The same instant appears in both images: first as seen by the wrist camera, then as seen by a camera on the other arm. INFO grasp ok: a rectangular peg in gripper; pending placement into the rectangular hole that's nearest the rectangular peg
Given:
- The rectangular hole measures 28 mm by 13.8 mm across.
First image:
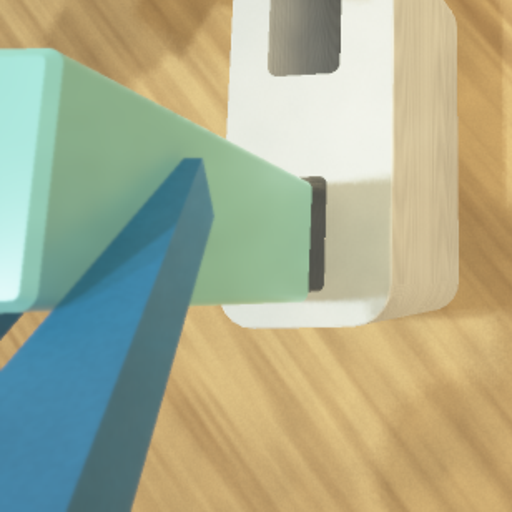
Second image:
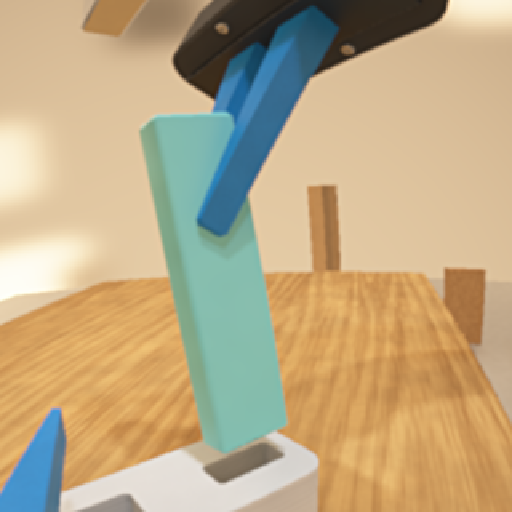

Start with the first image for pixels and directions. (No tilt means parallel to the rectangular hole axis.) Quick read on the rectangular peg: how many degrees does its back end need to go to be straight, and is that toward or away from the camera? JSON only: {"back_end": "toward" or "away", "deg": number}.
{"back_end": "away", "deg": 7}
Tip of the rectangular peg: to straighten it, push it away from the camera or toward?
Toward
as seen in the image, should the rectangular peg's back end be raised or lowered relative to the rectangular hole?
it should be lowered.
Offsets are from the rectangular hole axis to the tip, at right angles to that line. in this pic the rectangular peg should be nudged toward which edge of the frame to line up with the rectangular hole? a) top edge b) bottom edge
a
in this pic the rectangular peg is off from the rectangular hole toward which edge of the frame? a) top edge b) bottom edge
b
